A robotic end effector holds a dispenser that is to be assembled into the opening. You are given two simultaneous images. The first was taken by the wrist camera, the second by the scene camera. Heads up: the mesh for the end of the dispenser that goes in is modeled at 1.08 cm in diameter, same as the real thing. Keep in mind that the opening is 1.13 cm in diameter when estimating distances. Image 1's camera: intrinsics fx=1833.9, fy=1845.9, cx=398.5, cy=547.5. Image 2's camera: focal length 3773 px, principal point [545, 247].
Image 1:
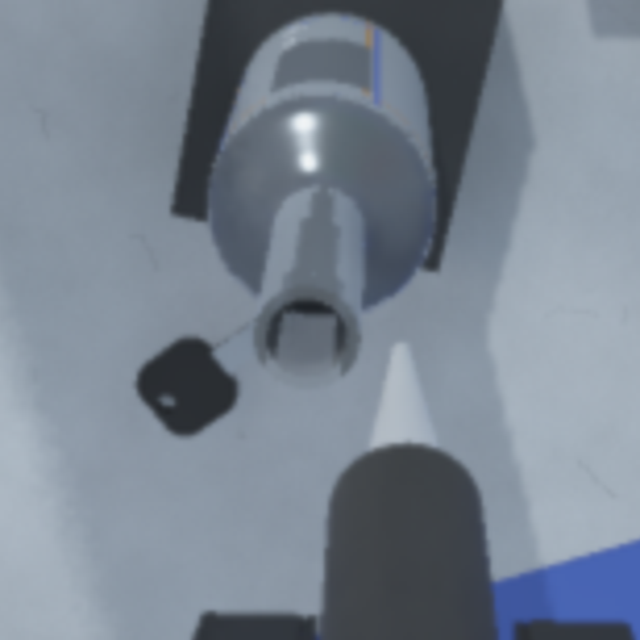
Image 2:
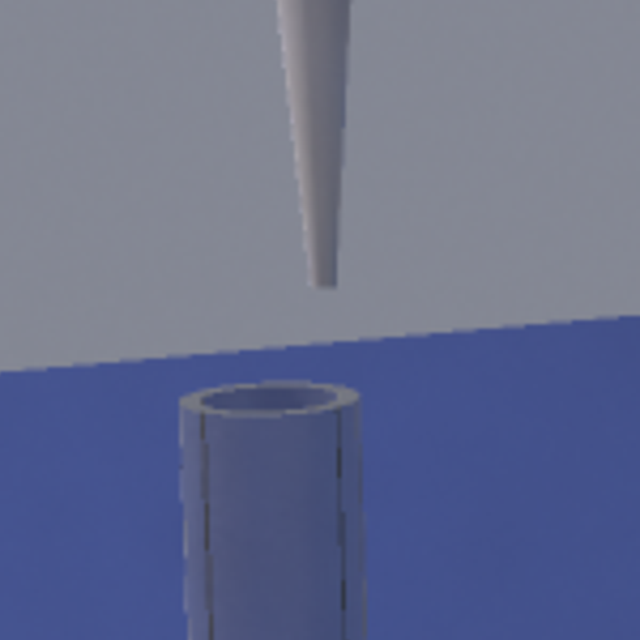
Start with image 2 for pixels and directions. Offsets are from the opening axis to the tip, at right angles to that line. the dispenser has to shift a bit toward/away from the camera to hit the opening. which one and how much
toward, 12.0 mm
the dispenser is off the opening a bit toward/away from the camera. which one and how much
away, 12.0 mm
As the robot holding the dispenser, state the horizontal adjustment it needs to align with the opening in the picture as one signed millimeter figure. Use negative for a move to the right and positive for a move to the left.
+4.8 mm
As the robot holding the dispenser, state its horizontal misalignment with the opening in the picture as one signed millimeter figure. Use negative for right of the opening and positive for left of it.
-4.8 mm
